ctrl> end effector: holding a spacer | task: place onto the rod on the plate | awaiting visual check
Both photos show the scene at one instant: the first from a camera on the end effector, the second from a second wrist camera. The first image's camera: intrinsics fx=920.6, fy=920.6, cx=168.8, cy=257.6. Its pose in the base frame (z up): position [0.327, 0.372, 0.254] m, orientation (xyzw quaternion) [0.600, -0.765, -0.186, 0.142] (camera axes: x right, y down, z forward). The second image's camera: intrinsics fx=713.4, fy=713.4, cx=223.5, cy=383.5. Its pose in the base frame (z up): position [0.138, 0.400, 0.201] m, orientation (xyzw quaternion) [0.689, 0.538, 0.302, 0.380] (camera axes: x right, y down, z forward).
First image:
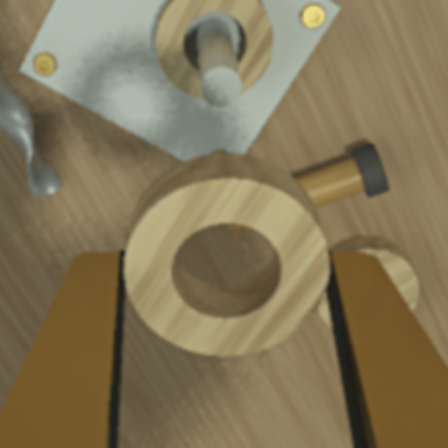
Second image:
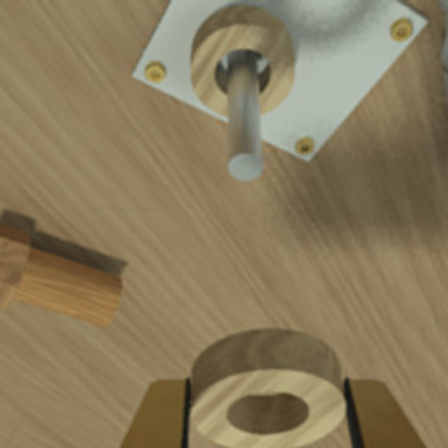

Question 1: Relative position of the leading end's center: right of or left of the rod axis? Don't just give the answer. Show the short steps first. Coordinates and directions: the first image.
Leading end at (224, 241), rod at (221, 87)
Gap along the axis ≈ 68.3 mm
Pushed straight on, it lands at (210, 109)
Its miss has a component of 13.6 px left
Scale that way ≈ 4.44 px/mm
Offset = 13.6 / 4.44 = 3.1 mm
So: left
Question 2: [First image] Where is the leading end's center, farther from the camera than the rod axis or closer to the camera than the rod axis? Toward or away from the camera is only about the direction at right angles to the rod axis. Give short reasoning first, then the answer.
The first image: leading end at (224, 241), rod at (221, 87)
The second image: leading end at (265, 373), rod at (245, 167)
Let g be the gap along the axis, d the offset away from the first image's camera, and s the offset to the right in the first image
s ≈ -3.1 mm
In the first image it looks 24.2 mm out along the axis: 0.29 g + 0.96 d + 0.02 s = 24.2
In the second image it looks 41.3 mm out along the axis: 0.66 g - 0.75 d + 0.07 s = 41.3
Solving: g = 68.2 mm, d = 4.7 mm
So: farther
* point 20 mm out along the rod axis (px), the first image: (225, 115)
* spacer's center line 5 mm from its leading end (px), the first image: (225, 256)
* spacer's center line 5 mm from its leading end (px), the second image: (266, 393)
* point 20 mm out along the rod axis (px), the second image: (247, 222)
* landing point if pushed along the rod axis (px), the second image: (255, 151)
